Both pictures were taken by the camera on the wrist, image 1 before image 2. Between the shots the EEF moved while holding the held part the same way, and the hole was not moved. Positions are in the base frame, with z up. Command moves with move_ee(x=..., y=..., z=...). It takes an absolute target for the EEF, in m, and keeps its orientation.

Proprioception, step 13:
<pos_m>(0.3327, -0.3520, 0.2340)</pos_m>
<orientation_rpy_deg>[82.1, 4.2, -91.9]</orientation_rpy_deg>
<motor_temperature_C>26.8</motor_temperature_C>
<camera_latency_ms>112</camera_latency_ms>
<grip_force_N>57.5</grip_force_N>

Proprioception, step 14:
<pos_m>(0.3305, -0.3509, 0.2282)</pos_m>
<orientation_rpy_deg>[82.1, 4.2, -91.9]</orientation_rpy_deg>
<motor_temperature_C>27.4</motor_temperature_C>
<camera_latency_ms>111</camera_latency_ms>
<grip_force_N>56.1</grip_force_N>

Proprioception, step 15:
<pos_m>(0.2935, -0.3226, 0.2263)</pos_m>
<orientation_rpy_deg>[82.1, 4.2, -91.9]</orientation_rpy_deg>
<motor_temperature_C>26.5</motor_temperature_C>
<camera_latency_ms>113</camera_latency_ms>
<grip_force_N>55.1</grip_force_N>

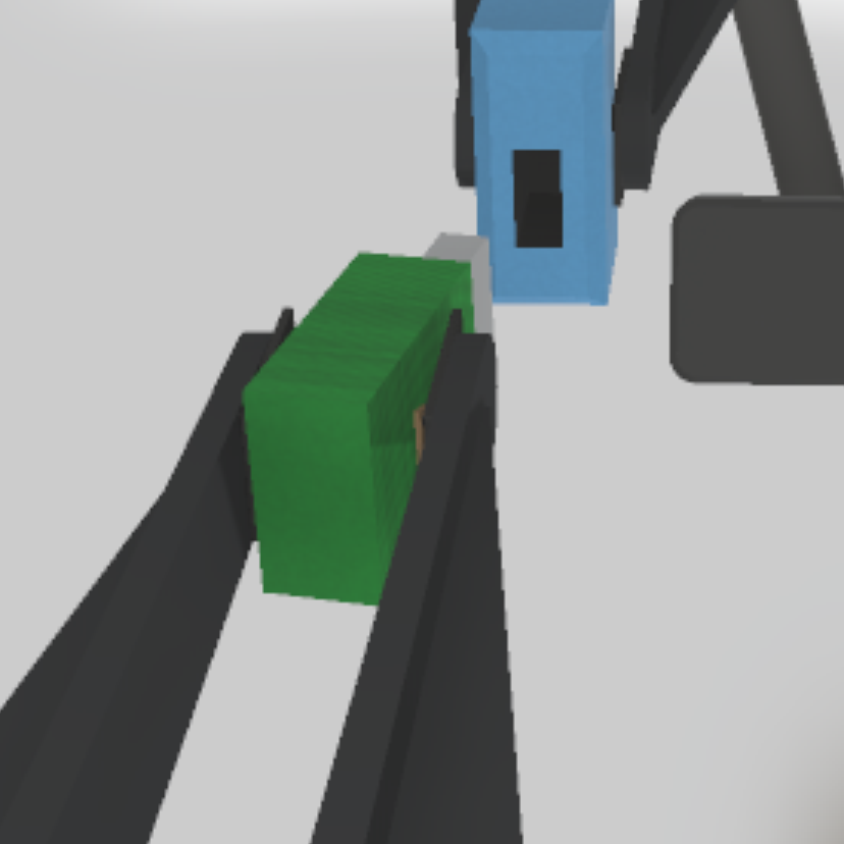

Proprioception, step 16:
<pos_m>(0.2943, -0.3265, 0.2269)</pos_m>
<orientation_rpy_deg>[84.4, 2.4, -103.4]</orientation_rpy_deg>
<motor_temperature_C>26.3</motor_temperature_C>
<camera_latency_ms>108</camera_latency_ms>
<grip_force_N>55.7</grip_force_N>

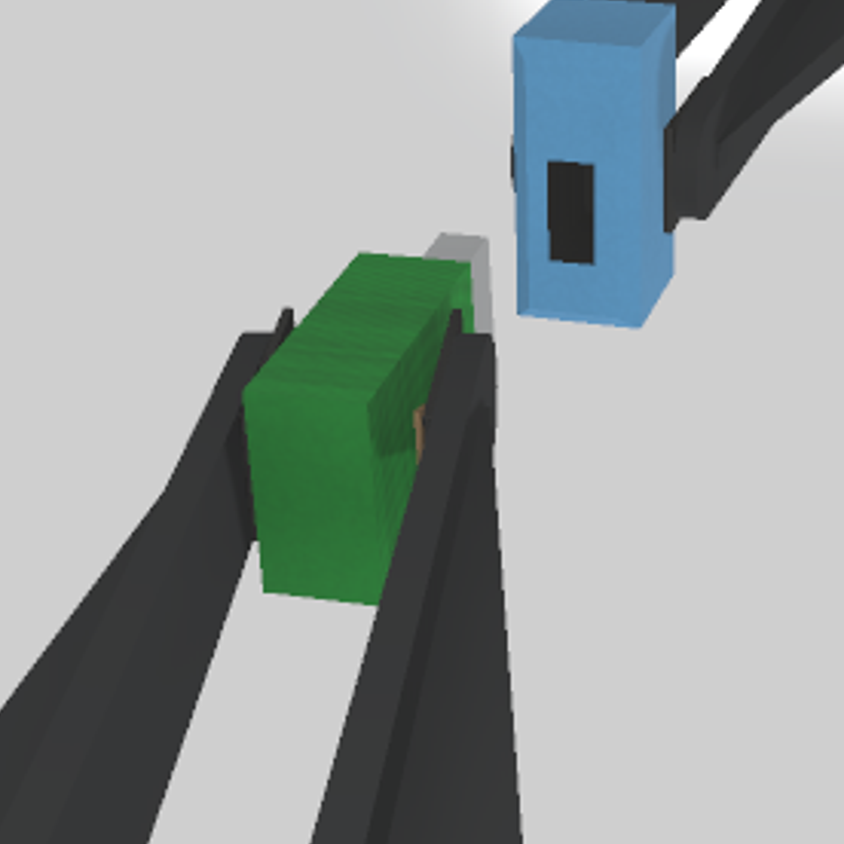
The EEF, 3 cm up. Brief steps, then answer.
Now at (0.2943, -0.3265, 0.2269)
Move by (0.0000, 0.0000, 0.0300)
x: 0.2943 + 0.0000 = 0.2943
y: -0.3265 + 0.0000 = -0.3265
z: 0.2269 + 0.0300 = 0.2569
Final answer: move_ee(x=0.2943, y=-0.3265, z=0.2569)
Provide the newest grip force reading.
55.7 N
